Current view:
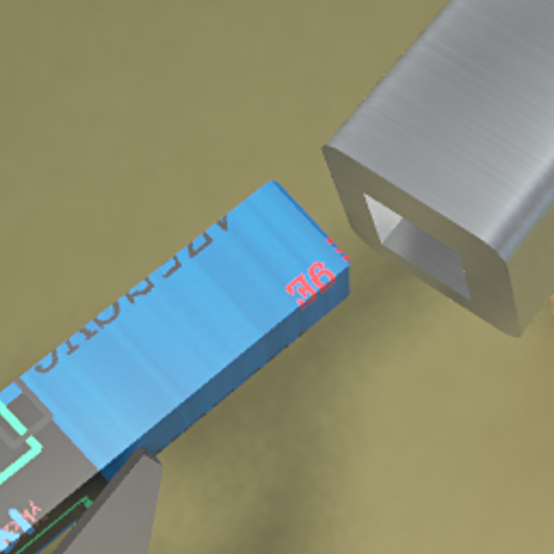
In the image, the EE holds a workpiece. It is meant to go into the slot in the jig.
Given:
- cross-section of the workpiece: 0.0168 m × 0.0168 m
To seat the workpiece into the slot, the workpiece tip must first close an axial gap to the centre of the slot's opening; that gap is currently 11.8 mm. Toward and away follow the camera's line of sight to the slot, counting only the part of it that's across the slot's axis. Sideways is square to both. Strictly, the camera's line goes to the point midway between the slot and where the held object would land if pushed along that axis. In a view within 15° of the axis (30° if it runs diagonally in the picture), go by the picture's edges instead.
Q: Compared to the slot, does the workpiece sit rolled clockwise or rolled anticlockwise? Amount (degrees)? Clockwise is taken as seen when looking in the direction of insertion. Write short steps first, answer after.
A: Across its tip, its midline runs from (279, 199) to (349, 273)
Matched to the slot, that would run from (281, 203) to (348, 269)
So it's rolled about 13° clockwise
Answer: clockwise, 13 degrees

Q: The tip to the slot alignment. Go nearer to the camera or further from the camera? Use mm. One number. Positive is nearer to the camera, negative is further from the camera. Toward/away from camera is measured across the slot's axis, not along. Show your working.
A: Tip at (314, 236), slot at (418, 248)
Gap along the axis ≈ 11.8 mm
Pushed straight in, it lands at (363, 177)
Its miss has a component of 20.4 px nearer to the camera
Scale that way ≈ 1.8 px/mm
Offset = 20.4 / 1.8 = 11.3 mm
Answer: -11.3

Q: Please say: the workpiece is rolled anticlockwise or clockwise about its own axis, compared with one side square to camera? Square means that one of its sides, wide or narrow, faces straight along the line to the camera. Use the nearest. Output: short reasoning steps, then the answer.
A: Across its tip, its midline runs from (279, 199) to (349, 273)
Square to the camera, that would run from (280, 196) to (348, 276)
So it's rolled about 14° anticlockwise
Answer: anticlockwise

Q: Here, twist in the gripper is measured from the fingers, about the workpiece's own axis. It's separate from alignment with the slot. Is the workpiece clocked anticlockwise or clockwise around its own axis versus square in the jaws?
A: anticlockwise

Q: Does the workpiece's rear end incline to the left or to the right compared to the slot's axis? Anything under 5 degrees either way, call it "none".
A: left

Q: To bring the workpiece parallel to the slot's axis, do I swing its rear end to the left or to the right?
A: right

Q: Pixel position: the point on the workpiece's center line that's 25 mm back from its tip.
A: (180, 344)

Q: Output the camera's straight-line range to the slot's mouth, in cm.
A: 27.7 cm

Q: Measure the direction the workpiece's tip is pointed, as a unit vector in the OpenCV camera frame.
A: [0.70, -0.64, 0.32]

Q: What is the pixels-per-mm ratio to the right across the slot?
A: 6.4

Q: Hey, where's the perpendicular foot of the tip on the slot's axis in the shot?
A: (372, 305)

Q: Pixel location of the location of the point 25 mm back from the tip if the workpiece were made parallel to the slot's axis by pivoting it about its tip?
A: (205, 366)

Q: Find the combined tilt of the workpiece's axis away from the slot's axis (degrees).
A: 11 degrees
